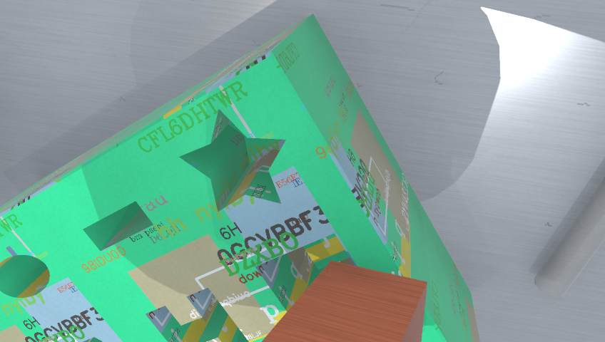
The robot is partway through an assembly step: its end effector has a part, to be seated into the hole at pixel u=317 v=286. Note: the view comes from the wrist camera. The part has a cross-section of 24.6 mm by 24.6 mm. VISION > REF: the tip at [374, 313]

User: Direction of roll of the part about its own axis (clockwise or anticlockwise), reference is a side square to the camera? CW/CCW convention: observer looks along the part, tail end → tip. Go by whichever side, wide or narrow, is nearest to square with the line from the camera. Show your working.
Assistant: Across its tip, its midline runs from [329, 302] to [422, 326]
Square to the camera, that would run from [333, 288] to [418, 340]
So it's rolled about 21° anticlockwise
Answer: Anticlockwise
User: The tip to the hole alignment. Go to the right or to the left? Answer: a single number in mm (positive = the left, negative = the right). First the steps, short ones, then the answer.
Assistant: Tip at [374, 313], hole at [317, 286]
Gap along the axis ≈ 6.3 mm
Pushed straight in, it lands at [375, 297]
Its miss has a component of 59.5 px to the right
Scale that way ≈ 3.77 px/mm
Offset = 59.5 / 3.77 = 15.8 mm
Answer: 15.8
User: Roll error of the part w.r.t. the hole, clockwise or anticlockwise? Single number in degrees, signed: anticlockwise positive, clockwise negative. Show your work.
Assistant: Across its tip, its midline runs from [329, 302] to [422, 326]
Matched to the hole, that would run from [334, 323] to [418, 302]
So it's rolled about 30° clockwise
Answer: -30
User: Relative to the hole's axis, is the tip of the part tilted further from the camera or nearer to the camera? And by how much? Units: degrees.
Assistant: 6 degrees further
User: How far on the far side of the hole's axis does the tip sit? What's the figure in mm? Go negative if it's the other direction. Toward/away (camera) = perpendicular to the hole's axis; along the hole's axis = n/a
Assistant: 0.3
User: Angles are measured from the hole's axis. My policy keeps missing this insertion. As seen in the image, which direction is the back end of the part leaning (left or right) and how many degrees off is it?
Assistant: Left, 15 degrees
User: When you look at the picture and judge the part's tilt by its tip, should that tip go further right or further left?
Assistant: The tip should go further left.
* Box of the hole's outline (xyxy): [255, 233, 380, 333]
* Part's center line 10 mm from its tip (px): [362, 335]
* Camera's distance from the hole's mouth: 14.2 cm
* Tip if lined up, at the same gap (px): [313, 301]
